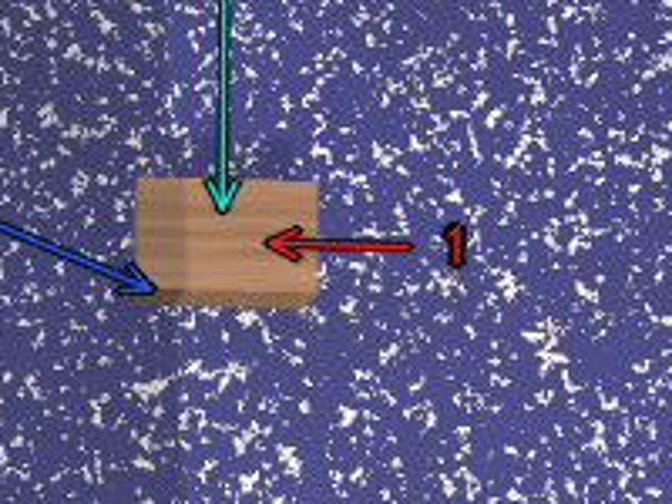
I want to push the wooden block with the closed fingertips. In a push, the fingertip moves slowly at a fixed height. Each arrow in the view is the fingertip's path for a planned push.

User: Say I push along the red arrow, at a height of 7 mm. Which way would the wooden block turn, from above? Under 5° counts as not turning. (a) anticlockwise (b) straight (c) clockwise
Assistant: b
